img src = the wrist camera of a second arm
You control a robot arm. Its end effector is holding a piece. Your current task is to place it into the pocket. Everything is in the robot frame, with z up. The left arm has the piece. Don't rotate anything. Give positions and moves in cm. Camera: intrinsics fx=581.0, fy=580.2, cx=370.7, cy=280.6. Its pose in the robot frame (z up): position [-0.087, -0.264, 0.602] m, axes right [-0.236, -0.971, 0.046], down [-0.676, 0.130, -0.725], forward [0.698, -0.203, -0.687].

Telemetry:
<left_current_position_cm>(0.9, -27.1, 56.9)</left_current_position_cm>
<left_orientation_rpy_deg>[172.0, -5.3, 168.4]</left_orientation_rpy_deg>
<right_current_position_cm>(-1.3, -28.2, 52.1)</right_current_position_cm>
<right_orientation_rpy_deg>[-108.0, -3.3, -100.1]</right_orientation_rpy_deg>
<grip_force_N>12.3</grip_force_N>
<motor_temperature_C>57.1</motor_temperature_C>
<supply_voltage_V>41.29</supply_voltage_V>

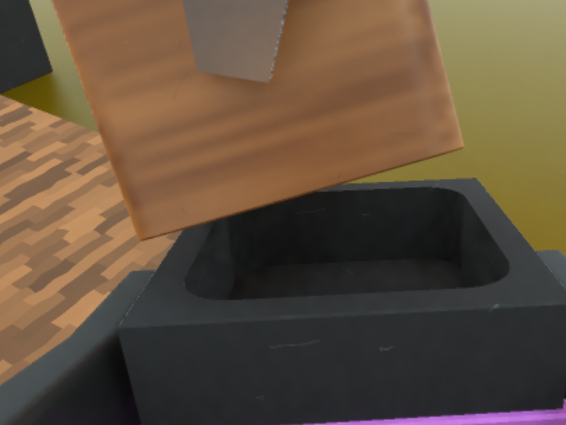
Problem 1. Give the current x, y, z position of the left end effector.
(0.9, -27.1, 56.9)
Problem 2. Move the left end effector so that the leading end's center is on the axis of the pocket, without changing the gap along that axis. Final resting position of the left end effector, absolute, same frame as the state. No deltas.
(1.5, -27.7, 56.7)
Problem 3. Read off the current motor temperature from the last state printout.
57.1 C
